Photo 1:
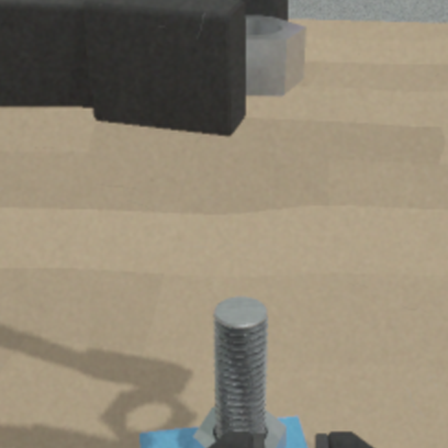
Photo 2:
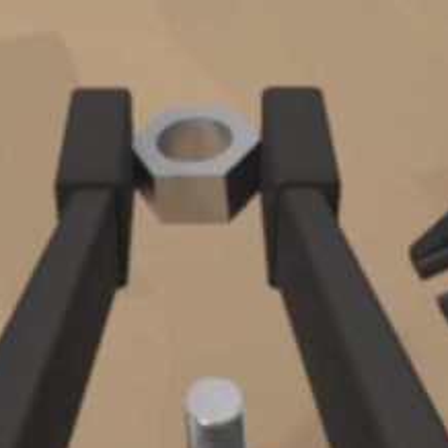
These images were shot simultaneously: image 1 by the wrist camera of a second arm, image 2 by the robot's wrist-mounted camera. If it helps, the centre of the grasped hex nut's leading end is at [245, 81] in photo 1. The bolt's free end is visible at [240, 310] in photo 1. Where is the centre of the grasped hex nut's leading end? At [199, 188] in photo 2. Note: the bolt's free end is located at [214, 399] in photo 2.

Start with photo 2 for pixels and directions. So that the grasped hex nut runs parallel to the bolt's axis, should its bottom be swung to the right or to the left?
Left
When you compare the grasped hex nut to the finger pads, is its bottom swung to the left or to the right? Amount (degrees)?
Right, 5 deg
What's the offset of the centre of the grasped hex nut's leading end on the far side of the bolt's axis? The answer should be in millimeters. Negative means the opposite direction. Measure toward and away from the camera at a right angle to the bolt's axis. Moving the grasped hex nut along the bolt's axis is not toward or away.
1
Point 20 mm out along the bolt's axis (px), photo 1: [241, 228]
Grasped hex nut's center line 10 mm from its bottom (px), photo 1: [246, 27]
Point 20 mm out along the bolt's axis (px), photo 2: [210, 324]
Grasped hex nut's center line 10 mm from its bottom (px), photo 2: [194, 140]
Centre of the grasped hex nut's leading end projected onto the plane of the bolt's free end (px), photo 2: [211, 397]
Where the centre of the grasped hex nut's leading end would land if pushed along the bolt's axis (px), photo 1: [244, 309]
